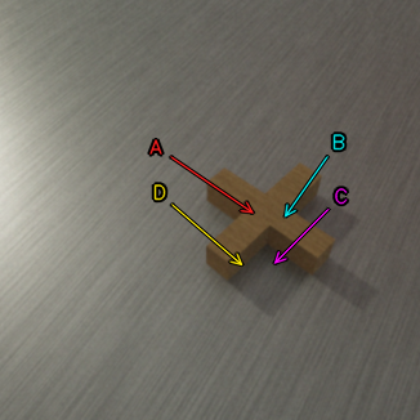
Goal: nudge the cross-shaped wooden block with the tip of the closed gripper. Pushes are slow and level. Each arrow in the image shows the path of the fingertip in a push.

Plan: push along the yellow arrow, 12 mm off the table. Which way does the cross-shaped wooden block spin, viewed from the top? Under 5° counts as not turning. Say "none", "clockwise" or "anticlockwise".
anticlockwise
